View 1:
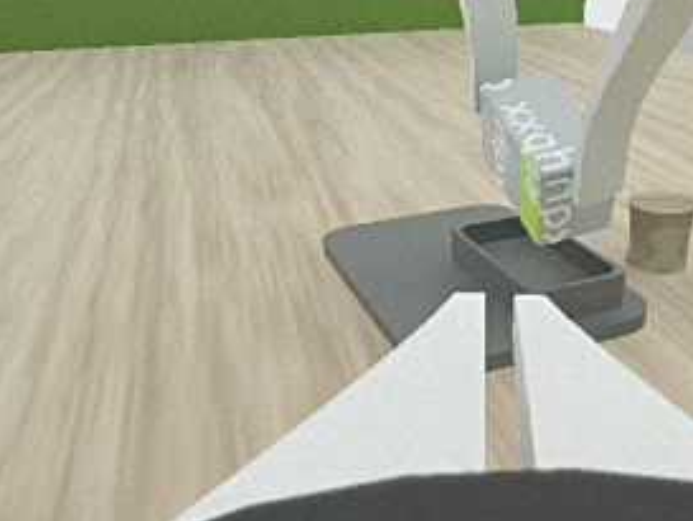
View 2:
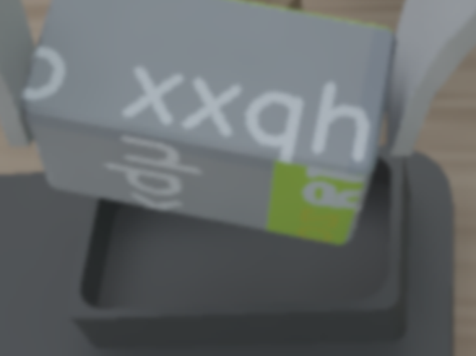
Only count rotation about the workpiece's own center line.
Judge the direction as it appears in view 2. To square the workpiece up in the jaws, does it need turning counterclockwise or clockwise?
Counterclockwise
